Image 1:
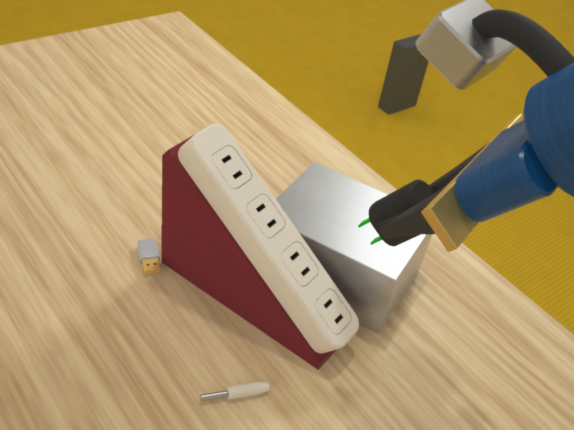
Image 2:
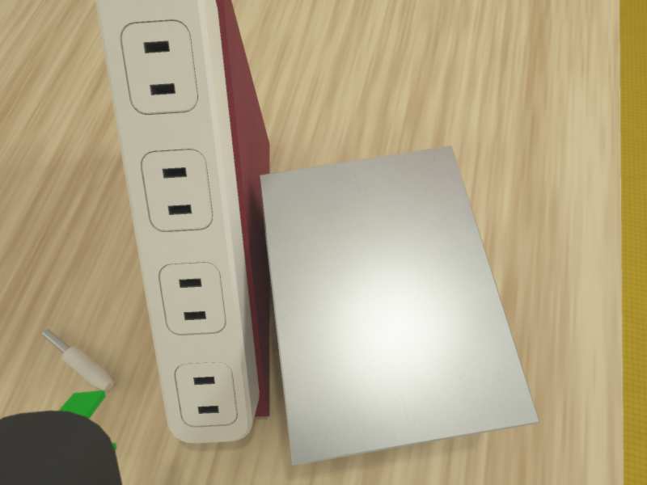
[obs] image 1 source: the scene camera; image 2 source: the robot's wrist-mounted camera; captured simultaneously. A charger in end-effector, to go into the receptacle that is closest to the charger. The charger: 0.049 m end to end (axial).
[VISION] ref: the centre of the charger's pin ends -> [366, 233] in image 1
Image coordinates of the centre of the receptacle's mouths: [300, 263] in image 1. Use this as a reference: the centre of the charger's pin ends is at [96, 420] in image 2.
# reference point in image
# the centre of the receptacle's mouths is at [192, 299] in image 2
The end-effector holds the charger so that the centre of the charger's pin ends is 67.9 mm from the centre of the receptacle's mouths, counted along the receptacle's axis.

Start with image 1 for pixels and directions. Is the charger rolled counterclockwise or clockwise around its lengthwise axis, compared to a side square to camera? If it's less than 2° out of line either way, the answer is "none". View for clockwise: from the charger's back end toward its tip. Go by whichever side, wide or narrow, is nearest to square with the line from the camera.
Counterclockwise
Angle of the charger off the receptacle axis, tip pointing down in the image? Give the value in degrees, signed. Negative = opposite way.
1
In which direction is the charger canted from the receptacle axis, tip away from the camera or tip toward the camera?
Toward
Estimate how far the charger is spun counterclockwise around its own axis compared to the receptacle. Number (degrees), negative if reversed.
0
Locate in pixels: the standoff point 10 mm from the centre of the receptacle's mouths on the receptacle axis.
[308, 259]
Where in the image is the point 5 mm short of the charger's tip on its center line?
[372, 230]
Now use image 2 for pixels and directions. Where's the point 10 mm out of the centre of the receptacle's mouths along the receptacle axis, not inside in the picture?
[183, 310]
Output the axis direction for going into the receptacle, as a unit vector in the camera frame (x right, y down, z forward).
[0.00, -0.24, 0.97]
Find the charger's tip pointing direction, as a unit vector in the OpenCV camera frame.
[-0.06, -0.24, 0.97]
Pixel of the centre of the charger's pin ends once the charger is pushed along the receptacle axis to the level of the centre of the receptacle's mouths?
[192, 300]
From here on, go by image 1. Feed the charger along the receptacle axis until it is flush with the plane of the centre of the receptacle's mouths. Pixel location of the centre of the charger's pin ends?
[300, 264]
